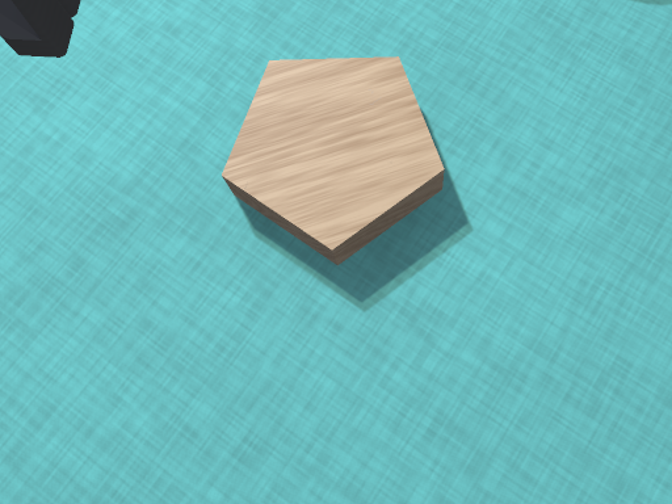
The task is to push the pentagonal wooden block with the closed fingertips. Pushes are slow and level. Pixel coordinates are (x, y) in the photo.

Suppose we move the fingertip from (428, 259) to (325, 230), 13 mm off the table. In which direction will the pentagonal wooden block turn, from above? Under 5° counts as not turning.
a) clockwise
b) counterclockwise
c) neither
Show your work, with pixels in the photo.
In the photo, it goes mostly left.
The center of mass is at (335, 150).
The push's line passes below the center of mass.
Pushing left, below the center of mass, turns it clockwise.
Answer: a
